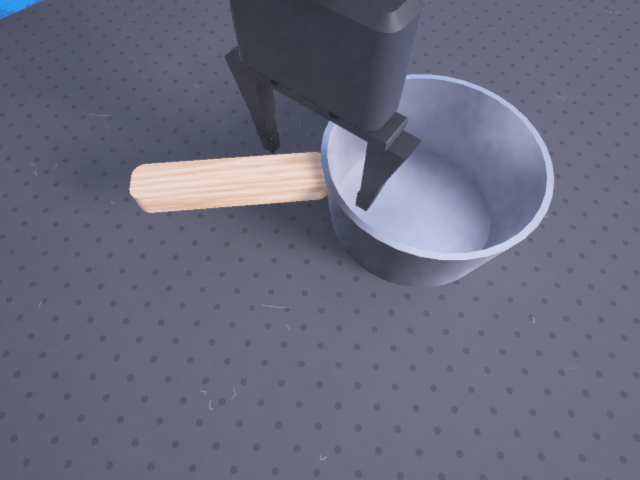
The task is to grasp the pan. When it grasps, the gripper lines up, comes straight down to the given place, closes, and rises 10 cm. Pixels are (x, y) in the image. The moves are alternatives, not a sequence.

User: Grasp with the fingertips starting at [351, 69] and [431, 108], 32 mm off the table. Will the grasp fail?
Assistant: Yes.

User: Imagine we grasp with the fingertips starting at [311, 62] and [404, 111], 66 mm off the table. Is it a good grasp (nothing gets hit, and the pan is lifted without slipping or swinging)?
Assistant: No
